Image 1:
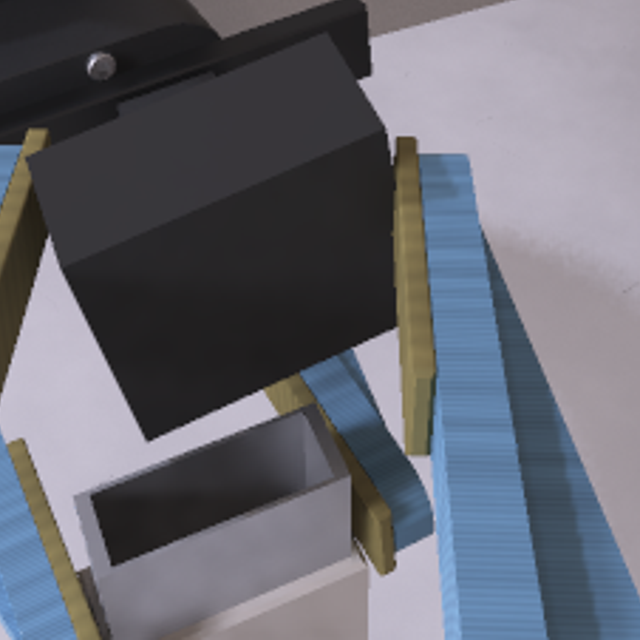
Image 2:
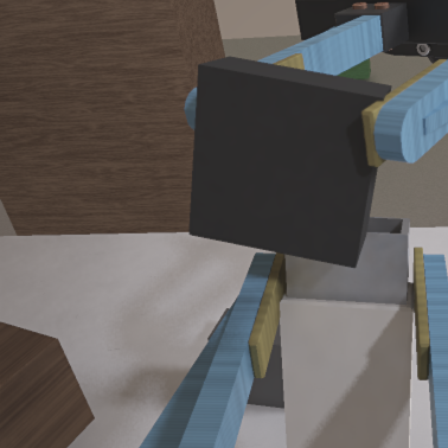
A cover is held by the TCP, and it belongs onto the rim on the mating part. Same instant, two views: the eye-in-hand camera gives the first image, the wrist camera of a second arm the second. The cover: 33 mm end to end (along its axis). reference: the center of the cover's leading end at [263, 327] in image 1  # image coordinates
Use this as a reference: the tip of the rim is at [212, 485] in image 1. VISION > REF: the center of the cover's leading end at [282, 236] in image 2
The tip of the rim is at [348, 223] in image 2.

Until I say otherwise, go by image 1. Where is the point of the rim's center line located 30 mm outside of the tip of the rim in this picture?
[190, 308]
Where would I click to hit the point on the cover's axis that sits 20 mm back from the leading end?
[228, 221]
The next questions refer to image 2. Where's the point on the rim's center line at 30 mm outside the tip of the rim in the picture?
[347, 91]
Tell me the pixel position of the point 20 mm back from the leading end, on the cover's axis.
[293, 141]
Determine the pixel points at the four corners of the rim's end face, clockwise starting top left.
[294, 213], [410, 218], [408, 235], [283, 229]
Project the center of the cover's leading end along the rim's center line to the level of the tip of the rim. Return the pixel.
[282, 248]
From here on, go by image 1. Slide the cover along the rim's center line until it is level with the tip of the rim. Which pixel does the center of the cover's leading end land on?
[264, 341]
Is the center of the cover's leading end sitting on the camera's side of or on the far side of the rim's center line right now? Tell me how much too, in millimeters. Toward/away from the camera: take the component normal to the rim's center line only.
Far side, 16.7 mm
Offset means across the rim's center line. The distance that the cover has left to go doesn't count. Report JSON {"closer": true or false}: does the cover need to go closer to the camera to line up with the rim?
{"closer": true}
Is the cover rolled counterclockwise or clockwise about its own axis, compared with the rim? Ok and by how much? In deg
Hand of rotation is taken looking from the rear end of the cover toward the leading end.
Clockwise, 1°
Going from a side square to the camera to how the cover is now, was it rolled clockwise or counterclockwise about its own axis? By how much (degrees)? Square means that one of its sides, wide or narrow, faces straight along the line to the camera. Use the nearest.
Counterclockwise, 5°
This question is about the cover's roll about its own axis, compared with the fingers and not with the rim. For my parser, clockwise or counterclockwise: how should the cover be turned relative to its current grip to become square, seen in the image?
clockwise
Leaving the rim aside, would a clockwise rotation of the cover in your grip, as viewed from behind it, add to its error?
No
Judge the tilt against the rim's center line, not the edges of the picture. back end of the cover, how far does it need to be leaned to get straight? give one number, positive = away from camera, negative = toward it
+3°
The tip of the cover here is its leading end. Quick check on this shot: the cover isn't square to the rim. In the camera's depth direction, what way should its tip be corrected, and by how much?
Toward the camera, 3°
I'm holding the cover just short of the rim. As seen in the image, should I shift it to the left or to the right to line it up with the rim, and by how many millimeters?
To the left, 7.1 mm
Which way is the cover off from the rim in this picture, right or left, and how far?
Right, 7.1 mm
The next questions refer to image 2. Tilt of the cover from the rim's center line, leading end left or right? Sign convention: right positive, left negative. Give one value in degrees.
-9
